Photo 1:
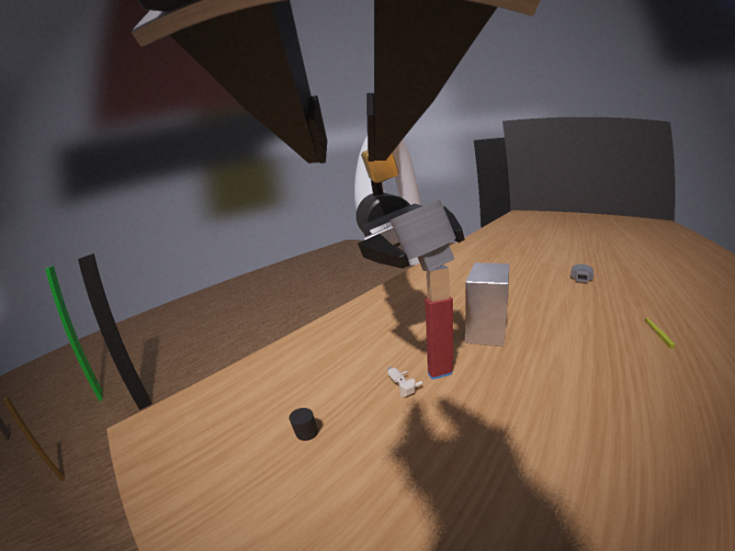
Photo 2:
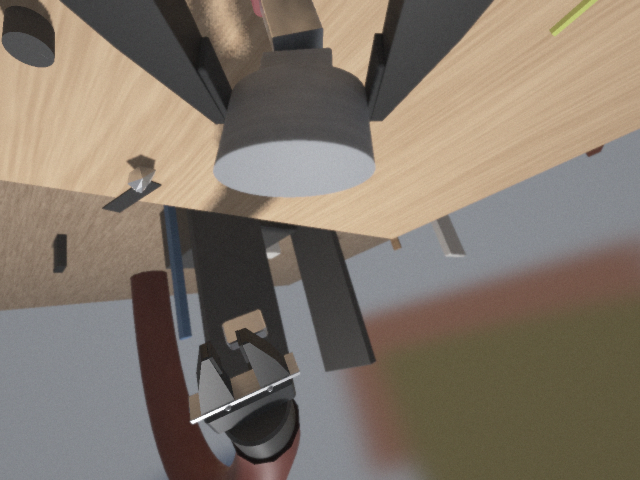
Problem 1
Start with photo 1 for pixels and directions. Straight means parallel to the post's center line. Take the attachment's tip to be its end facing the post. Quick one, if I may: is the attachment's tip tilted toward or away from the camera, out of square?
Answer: Toward

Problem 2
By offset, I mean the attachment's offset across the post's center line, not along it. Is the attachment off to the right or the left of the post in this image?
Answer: The right

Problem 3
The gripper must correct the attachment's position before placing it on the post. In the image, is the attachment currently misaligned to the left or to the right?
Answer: To the right

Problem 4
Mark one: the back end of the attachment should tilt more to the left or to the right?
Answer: right

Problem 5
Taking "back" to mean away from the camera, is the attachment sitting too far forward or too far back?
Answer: too far forward
